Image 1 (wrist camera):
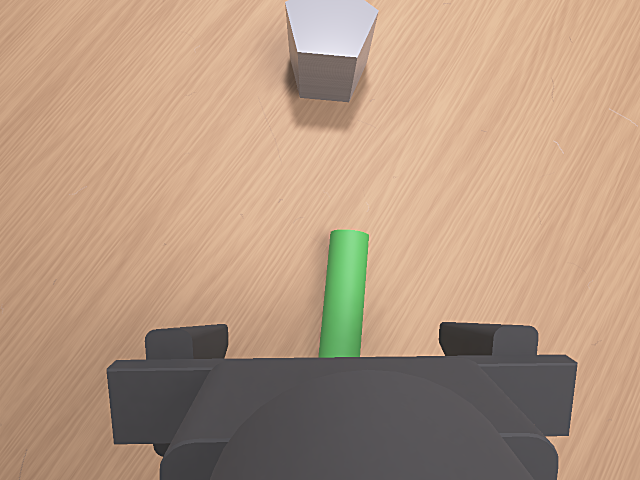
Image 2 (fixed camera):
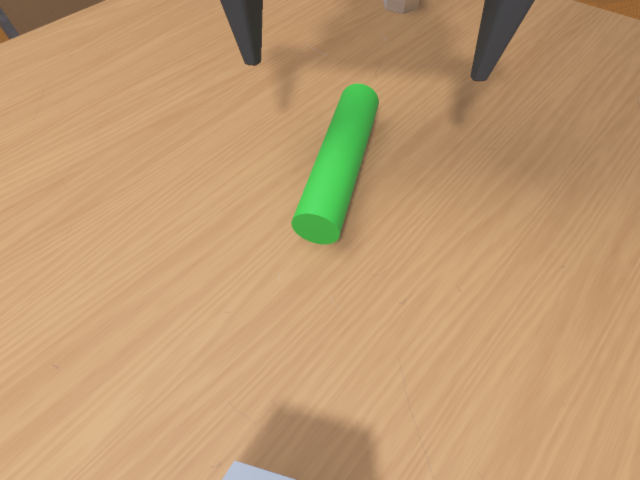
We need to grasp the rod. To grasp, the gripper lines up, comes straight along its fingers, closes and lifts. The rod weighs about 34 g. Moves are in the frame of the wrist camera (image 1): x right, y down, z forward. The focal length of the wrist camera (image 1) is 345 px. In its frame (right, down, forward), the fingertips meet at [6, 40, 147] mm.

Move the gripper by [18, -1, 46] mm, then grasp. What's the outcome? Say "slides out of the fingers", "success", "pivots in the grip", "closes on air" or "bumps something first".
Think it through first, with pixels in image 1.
Open fingertips: [282, 309] and [443, 308]
Their height above the table: 12 mm
Way in: clear.
The fingers overlap it by 13 mm from their tips.
Width at the pads: 22 mm
Once gripped, the pads press on it about 10° from head-on.
Weight: about 34 g
Center of mass: [342, 316]
The pads can hold that.
Answer: success

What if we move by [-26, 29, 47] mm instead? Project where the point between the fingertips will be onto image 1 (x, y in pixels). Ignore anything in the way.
[284, 363]

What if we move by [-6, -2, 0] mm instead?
[320, 329]

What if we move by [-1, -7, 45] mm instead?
[328, 299]

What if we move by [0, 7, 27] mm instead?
[332, 332]
